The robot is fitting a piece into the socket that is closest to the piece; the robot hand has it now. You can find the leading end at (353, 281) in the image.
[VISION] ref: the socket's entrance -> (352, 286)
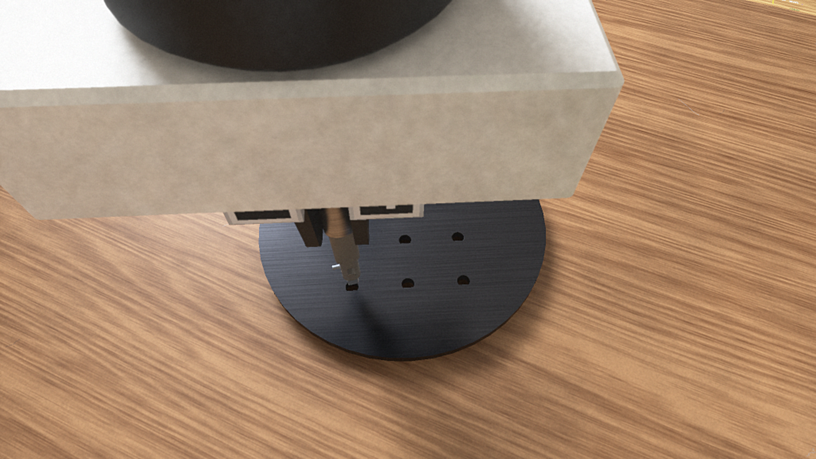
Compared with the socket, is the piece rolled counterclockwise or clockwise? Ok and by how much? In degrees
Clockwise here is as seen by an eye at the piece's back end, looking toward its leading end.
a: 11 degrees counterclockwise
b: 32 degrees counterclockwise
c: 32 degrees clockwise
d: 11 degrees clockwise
a
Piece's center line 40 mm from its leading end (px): (337, 215)
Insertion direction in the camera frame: [0.00, 0.55, 0.84]
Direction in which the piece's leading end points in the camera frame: [0.02, 0.55, 0.84]
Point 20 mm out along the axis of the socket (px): (346, 258)
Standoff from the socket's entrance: 5.4 mm
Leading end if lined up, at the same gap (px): (350, 279)
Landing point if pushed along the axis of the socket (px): (354, 288)
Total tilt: 1 degree
